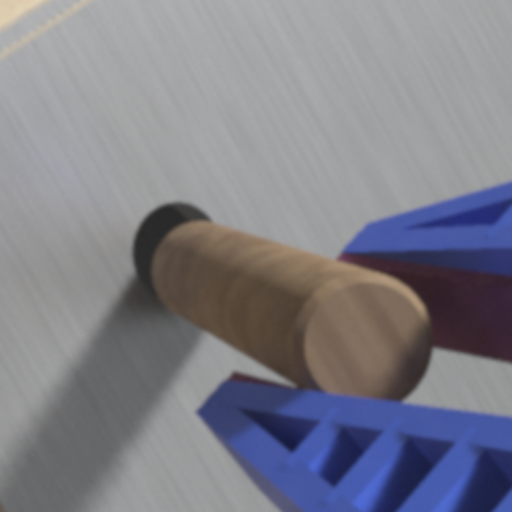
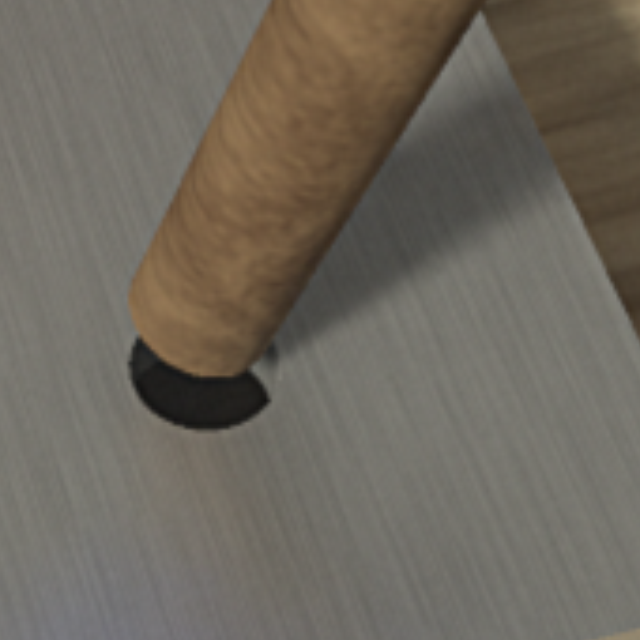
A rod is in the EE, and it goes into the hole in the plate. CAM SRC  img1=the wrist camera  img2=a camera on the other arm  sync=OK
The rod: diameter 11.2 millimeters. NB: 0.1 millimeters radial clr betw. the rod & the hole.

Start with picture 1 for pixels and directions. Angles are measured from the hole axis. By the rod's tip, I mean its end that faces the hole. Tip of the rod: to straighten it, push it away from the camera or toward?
Toward
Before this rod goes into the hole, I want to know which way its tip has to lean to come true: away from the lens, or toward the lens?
Toward the lens
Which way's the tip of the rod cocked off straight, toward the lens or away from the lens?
Away
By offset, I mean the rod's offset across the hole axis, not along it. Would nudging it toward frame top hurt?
No
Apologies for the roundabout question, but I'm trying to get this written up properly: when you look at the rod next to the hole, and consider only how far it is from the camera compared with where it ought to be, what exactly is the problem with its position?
It's too far from the camera
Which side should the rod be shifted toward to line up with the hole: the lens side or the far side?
the lens side
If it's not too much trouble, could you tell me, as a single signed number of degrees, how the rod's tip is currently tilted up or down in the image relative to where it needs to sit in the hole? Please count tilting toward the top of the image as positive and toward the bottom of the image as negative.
+5°
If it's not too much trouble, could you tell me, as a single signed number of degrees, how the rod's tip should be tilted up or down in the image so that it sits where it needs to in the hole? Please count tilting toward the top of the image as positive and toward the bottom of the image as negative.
-5°
